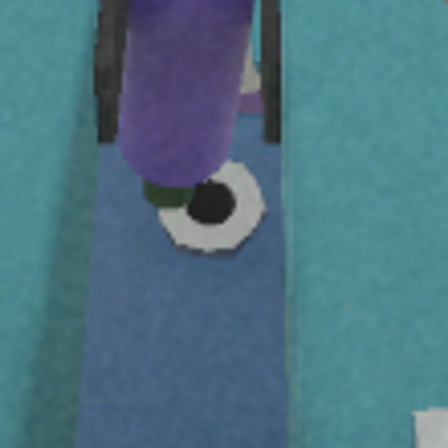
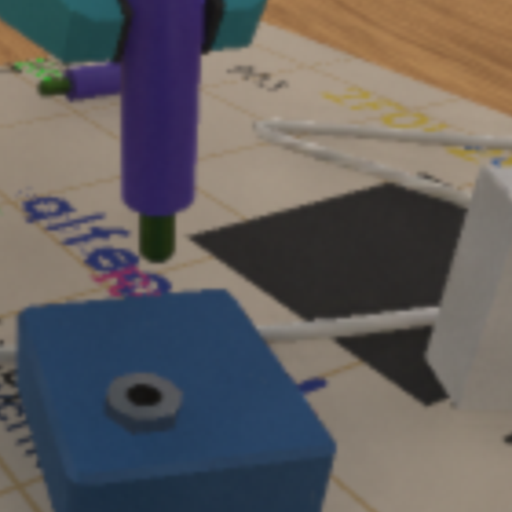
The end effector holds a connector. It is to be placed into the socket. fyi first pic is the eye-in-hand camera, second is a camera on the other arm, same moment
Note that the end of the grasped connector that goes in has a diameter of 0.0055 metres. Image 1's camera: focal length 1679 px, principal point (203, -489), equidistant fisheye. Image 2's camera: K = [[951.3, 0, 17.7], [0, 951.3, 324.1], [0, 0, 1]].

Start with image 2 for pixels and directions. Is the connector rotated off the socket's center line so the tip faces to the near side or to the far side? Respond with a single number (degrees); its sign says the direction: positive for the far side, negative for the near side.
6
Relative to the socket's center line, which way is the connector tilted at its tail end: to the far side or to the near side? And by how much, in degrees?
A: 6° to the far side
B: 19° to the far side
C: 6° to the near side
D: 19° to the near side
C
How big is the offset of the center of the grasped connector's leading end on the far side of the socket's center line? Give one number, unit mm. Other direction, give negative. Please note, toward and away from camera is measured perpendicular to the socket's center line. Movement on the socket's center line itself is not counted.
9
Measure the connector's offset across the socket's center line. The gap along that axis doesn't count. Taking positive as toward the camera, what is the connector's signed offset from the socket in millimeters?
-9 mm
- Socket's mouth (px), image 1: (210, 203)
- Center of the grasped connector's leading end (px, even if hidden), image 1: (168, 190)
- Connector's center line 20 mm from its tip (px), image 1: (180, 91)
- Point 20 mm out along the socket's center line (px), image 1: (206, 127)
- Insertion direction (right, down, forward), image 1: [0.02, 0.74, 0.67]
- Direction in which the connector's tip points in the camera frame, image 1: [-0.07, 0.78, 0.62]
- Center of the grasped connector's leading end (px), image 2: (156, 256)
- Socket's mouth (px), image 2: (143, 395)
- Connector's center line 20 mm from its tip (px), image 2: (158, 142)
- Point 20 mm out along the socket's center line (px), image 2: (153, 290)
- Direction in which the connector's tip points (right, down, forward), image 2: [0.08, 0.78, 0.62]
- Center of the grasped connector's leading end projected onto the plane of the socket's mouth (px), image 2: (147, 364)
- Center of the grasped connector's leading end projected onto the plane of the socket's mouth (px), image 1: (175, 265)
